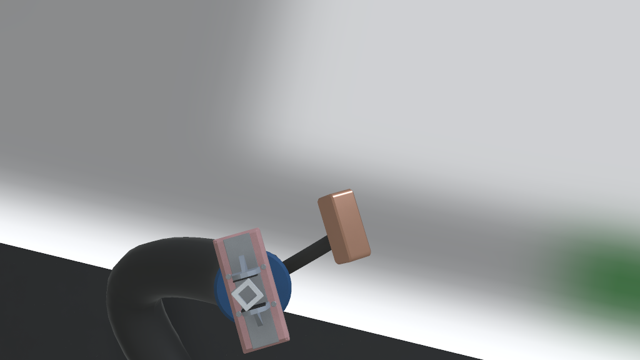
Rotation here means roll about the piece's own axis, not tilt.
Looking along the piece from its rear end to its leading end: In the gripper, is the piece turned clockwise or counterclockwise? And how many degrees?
Clockwise, 25.7°
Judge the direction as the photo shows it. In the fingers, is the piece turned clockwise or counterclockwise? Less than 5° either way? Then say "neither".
Counterclockwise
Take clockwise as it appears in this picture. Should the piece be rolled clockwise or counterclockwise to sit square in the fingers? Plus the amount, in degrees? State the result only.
Clockwise, 25.7°
